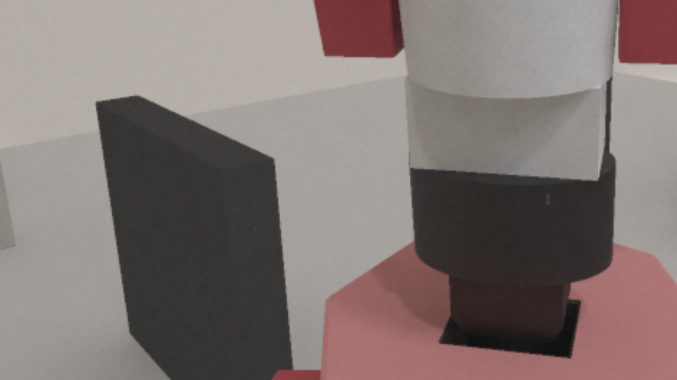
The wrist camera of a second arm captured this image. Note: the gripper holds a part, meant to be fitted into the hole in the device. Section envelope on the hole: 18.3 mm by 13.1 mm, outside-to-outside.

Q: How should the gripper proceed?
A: It's lined up and straight, so guide it straight in.
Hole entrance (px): (512, 320)
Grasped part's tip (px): (513, 320)
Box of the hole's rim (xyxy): [441, 290, 578, 356]
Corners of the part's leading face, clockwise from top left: (478, 299), (558, 308), (551, 343), (465, 333)
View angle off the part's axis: 54°
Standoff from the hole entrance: 0.2 mm
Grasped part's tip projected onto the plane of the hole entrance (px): (513, 321)
